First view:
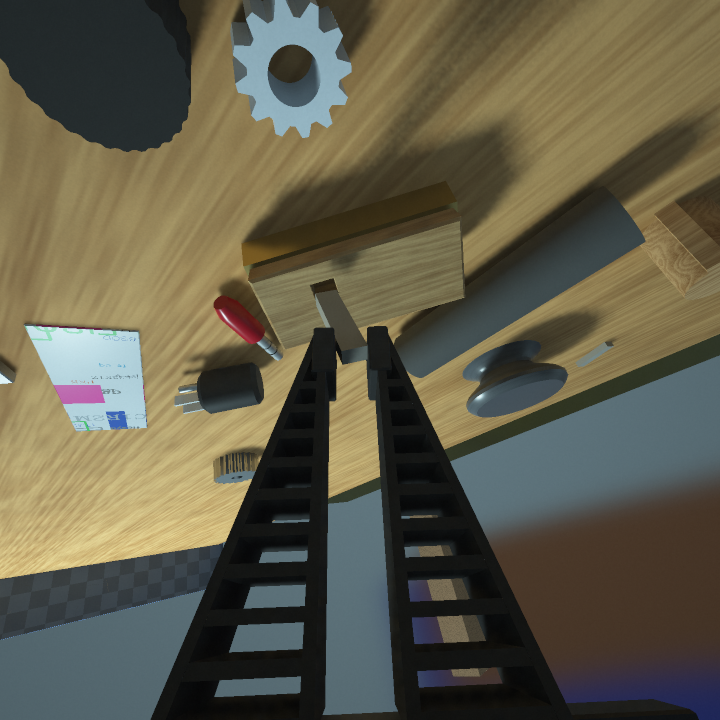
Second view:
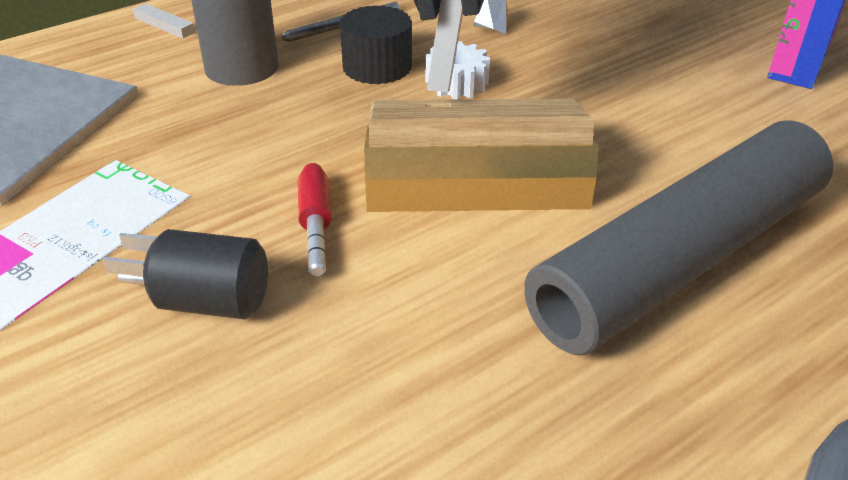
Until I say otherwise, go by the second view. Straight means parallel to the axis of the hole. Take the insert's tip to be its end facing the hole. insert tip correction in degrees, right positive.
9.3

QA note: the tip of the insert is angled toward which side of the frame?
Left

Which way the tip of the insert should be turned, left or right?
It should be turned to the right.
